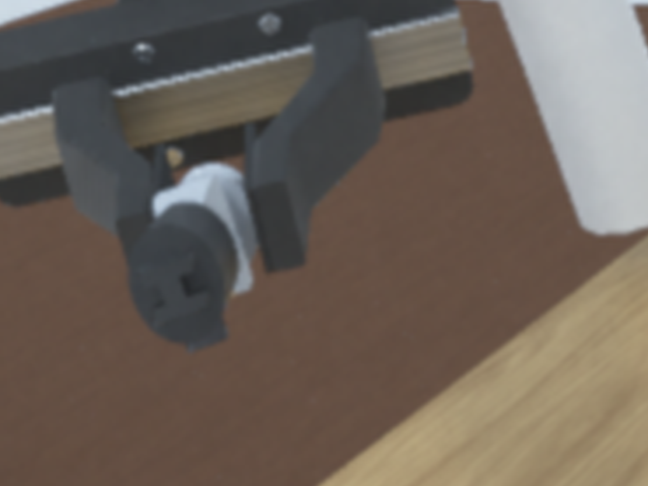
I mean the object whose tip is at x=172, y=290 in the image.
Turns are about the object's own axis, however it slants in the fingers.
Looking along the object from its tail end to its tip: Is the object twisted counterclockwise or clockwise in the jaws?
clockwise
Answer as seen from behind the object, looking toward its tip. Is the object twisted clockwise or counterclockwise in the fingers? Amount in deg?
6° clockwise
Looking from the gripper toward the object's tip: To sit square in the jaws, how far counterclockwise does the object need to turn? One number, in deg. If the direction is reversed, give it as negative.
+6
